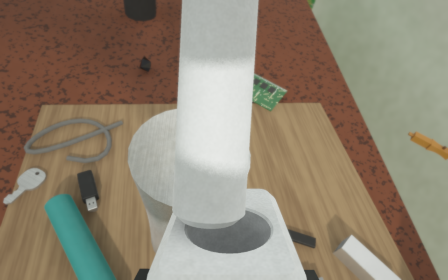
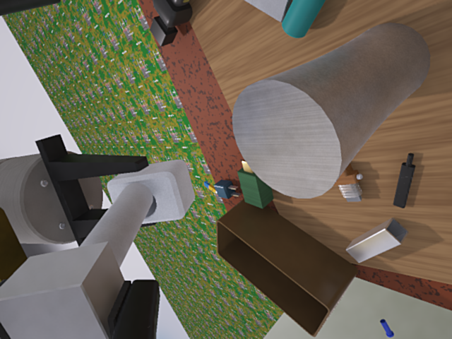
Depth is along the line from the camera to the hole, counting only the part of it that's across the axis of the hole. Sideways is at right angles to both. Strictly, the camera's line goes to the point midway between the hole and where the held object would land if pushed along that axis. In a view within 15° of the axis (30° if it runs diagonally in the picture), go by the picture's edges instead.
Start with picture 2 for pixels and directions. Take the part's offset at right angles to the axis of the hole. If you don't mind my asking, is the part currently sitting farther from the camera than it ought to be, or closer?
closer

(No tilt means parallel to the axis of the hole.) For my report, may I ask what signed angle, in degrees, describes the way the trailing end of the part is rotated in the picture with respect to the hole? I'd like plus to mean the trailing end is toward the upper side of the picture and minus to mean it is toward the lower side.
-8°

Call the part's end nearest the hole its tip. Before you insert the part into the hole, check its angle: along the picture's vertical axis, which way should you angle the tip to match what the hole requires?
Down

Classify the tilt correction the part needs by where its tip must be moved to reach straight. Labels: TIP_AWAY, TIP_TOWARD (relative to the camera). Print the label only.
TIP_TOWARD

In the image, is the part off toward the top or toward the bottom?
Top

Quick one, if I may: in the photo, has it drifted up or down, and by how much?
Up, 3.6 mm
